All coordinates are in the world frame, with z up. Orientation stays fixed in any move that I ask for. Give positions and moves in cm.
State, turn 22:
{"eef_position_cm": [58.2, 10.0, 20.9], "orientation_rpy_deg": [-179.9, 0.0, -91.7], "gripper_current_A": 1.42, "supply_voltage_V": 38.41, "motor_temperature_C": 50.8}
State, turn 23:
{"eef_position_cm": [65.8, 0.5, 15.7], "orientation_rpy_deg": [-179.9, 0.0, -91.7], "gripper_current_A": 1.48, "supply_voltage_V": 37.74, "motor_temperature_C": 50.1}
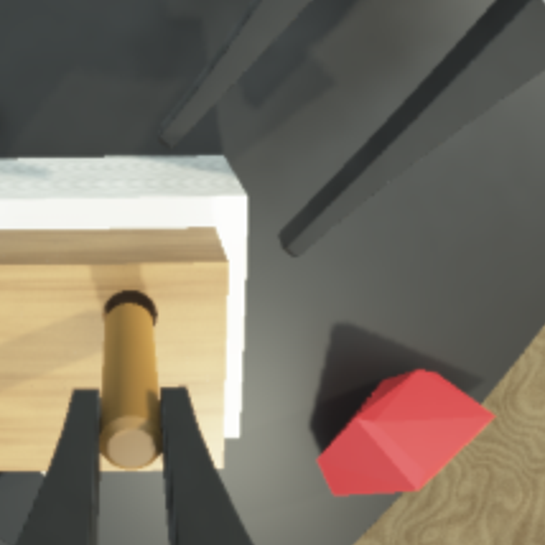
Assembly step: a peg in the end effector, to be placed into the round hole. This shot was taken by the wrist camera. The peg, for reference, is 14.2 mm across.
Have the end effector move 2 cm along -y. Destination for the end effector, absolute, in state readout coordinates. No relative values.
[65.8, -1.5, 15.7]

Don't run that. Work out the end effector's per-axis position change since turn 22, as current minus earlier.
[7.6, -9.5, -5.2]

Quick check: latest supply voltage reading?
37.74 V
